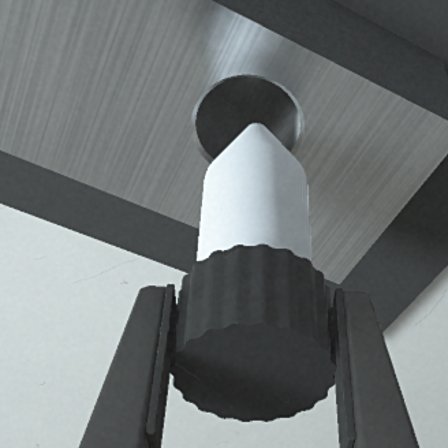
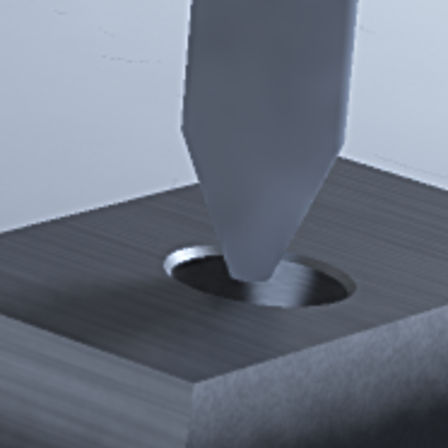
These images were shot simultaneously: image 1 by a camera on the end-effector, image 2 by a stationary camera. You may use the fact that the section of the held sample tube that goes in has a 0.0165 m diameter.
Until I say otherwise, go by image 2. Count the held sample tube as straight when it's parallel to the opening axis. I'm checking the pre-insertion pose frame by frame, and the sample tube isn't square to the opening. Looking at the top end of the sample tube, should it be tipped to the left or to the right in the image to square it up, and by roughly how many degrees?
To the right, about 3°
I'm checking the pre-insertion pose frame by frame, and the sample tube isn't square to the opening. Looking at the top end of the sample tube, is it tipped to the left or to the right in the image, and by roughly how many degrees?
To the left, about 3°
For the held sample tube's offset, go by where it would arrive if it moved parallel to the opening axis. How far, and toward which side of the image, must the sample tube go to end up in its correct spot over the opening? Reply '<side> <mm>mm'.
right 1.0mm
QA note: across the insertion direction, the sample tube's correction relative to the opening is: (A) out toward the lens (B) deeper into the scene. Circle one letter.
B
